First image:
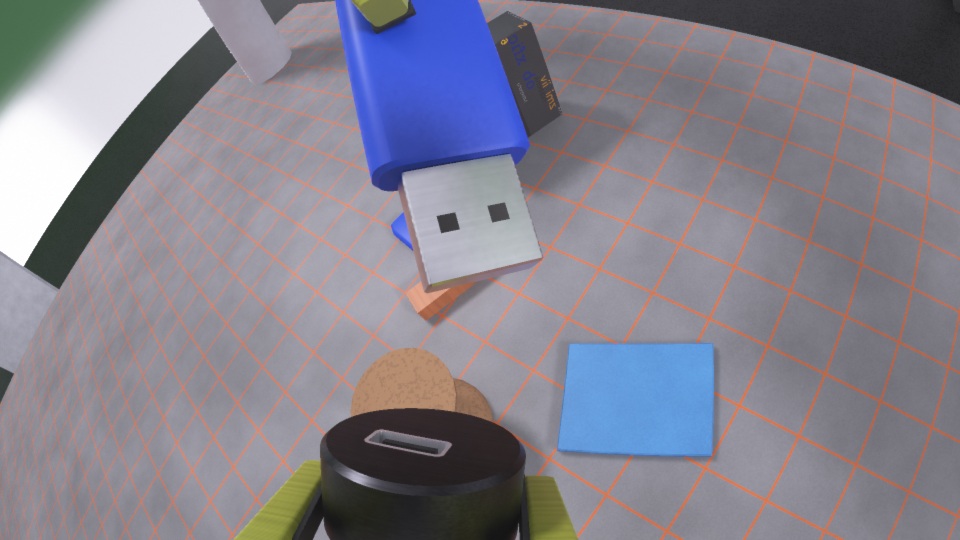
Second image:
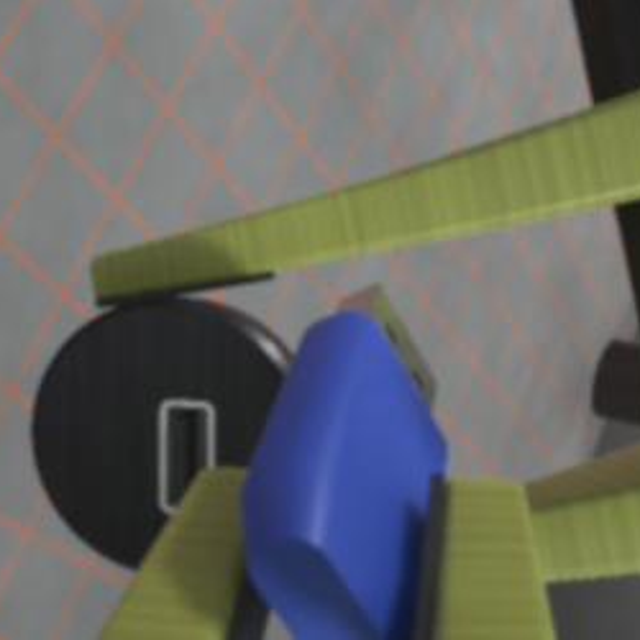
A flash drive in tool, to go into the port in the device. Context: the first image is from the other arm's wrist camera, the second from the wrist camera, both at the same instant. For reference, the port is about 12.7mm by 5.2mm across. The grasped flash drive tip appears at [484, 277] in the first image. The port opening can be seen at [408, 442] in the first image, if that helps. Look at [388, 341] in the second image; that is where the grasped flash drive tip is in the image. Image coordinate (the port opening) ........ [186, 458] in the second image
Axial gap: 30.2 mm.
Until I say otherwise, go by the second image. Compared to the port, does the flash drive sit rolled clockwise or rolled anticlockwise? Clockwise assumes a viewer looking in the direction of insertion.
anticlockwise
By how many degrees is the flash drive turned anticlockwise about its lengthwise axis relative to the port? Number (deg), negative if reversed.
28
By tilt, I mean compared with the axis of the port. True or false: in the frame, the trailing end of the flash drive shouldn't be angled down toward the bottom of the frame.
True
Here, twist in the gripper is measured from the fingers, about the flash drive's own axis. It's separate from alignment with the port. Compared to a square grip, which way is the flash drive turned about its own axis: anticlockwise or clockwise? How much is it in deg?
anticlockwise, 27°
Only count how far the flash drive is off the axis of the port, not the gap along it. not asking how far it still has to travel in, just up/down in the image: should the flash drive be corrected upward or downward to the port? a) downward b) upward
a
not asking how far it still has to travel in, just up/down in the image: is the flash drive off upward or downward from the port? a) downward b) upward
b
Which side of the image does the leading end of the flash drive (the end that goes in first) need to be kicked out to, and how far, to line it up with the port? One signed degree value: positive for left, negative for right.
6°
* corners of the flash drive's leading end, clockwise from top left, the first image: [429, 286], [545, 259], [530, 268], [424, 294]
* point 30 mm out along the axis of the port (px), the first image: [415, 262]
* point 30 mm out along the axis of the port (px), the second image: [145, 498]
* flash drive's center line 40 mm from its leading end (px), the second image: [333, 575]
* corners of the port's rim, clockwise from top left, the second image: [166, 405], [208, 407], [208, 510], [165, 507]
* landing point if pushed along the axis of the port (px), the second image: [383, 330]
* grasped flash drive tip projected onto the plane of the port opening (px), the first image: [466, 536]
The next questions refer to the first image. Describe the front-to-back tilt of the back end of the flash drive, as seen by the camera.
Leaning away from the camera
